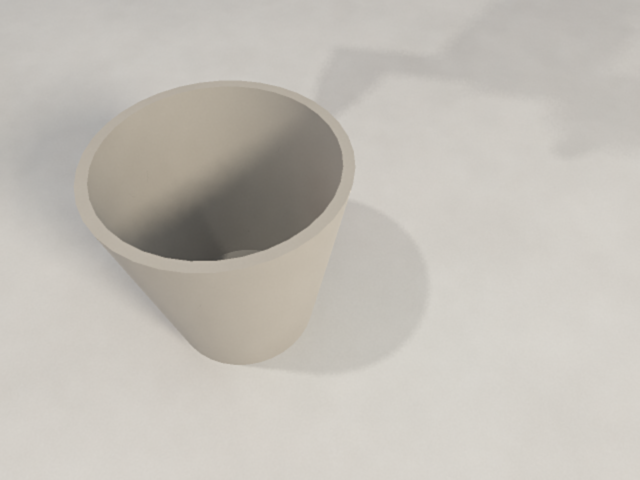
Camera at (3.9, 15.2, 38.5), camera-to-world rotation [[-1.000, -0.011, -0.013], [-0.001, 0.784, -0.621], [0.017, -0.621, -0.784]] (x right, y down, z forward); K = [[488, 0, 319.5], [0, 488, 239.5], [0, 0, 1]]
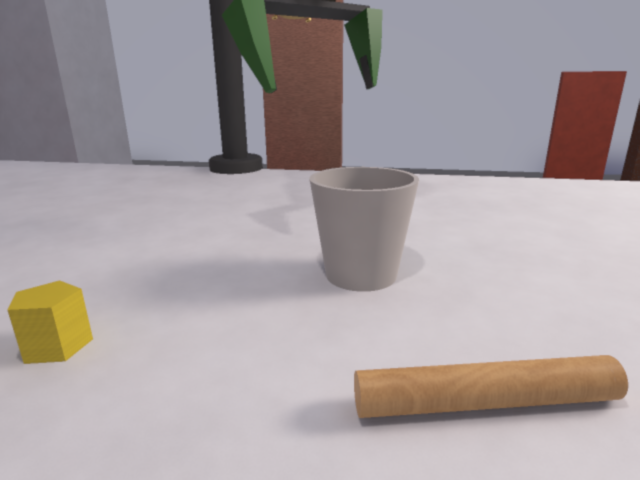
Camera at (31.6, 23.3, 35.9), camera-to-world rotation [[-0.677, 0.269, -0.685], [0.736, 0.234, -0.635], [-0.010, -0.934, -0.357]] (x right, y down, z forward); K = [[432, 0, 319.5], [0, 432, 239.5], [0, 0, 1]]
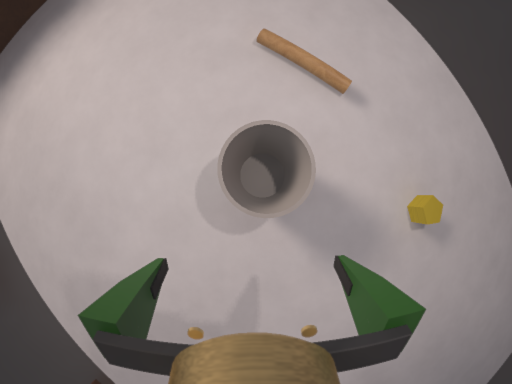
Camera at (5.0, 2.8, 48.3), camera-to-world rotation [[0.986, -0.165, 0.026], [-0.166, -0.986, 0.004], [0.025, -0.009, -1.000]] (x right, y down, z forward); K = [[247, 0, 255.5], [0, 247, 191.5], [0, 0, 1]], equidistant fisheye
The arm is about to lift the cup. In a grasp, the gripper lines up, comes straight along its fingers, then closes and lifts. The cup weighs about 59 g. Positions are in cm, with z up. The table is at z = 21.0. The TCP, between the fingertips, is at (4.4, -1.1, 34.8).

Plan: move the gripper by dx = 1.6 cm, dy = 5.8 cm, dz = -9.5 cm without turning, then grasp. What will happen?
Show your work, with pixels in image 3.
Open fingertips: (205, 173) and (307, 172)
Their height above the table: 4.3 cm
Way in: clear.
The fingers overlap it by 4.0 cm from their tips.
Width at the pads: 7.5 cm
Once gripped, the pads press on it head-on.
Weight: about 59 g
Center of mass: (264, 172)
The pads can hold that.
Answer: It's held firmly, and lifts cleanly.
